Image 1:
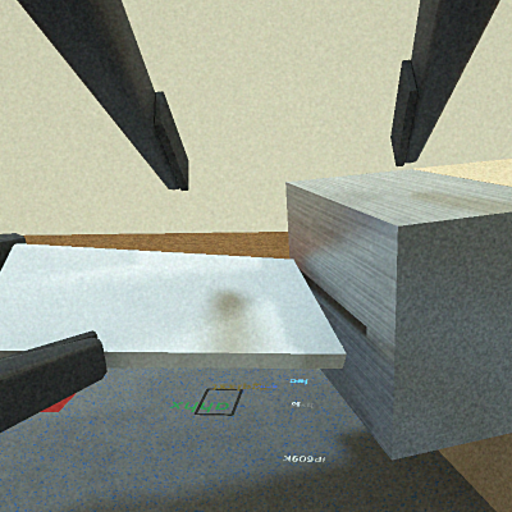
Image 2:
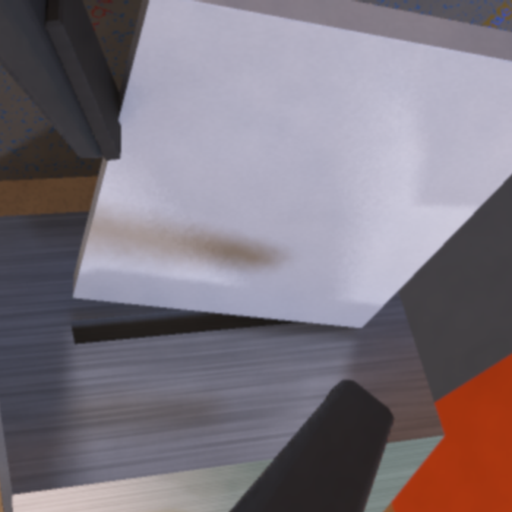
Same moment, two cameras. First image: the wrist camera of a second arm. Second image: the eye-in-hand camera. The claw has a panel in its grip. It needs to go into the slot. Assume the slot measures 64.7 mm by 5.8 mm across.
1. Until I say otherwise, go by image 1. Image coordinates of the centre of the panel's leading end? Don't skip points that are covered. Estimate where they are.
[315, 306]
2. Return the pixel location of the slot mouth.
[327, 300]
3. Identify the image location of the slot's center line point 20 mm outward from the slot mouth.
[270, 309]
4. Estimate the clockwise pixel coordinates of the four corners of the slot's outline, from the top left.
[298, 268], [366, 326], [366, 345], [298, 281]
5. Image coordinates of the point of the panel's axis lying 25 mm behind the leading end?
[243, 303]
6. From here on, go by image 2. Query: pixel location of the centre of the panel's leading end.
[222, 302]
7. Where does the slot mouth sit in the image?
[220, 318]
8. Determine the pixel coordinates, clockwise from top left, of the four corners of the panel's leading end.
[73, 275], [360, 307], [361, 328], [72, 298]
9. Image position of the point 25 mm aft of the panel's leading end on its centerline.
[251, 255]
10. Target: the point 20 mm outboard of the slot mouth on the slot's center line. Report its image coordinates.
[236, 268]
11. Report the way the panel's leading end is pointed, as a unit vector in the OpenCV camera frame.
[-0.30, 0.27, 0.91]
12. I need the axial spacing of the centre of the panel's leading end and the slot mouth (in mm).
4.3 mm
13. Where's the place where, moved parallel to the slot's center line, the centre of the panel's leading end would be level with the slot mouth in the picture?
[219, 313]
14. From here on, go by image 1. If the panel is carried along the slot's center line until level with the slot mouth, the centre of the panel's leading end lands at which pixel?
[326, 304]
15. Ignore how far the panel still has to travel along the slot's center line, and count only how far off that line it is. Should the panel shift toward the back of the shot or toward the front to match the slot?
Toward the front
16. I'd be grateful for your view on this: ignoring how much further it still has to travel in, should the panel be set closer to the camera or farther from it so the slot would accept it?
closer
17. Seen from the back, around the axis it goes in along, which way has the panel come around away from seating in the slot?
Clockwise
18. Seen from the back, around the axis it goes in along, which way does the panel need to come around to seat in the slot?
Counterclockwise
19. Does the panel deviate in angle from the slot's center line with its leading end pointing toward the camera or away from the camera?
Away
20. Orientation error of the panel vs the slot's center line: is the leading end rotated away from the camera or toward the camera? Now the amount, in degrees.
Away, 2 deg
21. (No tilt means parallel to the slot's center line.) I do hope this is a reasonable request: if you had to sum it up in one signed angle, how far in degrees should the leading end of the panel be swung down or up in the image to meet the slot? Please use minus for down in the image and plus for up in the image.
+10°
